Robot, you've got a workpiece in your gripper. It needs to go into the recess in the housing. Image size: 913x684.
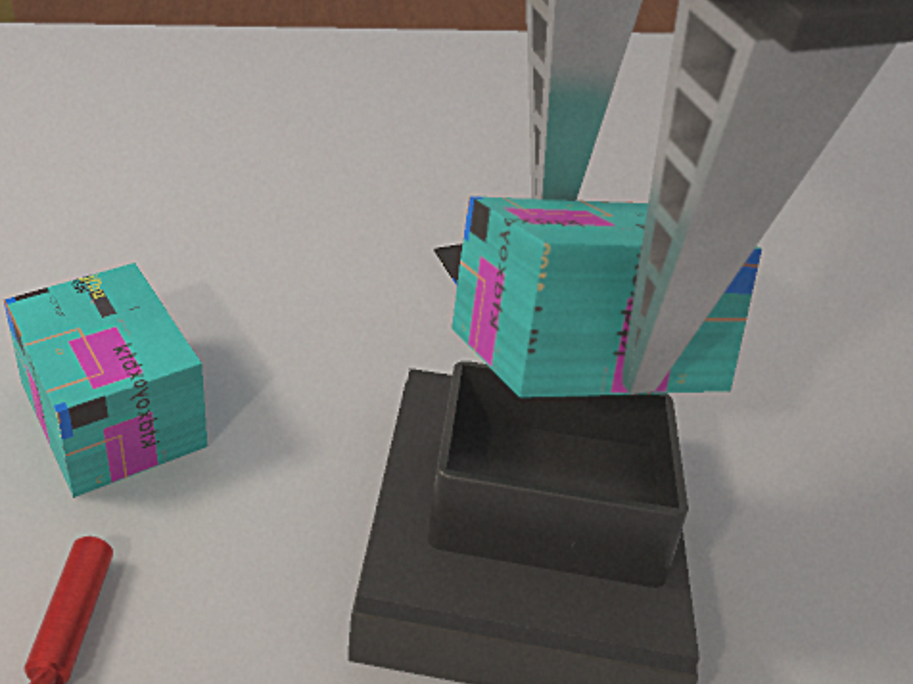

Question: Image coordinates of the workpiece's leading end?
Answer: [584, 359]

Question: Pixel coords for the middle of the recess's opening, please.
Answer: [562, 430]

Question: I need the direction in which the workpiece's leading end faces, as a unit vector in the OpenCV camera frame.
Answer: [-0.10, 0.96, 0.27]

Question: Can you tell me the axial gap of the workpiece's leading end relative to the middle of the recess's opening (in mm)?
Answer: 24.5

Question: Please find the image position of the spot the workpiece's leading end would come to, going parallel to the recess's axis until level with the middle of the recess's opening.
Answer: [568, 435]

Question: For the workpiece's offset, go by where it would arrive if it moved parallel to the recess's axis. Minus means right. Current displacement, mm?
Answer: -1.7 mm

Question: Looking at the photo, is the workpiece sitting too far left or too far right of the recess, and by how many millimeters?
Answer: Too far right, 1.7 mm

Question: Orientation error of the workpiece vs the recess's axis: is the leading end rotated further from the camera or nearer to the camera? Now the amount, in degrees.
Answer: 15° nearer

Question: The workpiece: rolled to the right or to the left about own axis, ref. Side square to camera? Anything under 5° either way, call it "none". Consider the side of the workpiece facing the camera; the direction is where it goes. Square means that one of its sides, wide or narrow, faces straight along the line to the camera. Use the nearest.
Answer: right

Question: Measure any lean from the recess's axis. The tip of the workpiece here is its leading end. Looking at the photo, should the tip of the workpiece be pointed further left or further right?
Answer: It should be pointed further left.

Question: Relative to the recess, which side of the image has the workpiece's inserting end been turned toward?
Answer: Right

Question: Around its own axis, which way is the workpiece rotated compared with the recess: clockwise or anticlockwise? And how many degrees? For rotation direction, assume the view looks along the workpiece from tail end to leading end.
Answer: 25° anticlockwise

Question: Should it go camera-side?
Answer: No.

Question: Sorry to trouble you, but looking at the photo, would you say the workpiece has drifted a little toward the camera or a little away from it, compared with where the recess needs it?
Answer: toward

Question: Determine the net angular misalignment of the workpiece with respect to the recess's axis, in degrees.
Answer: 15
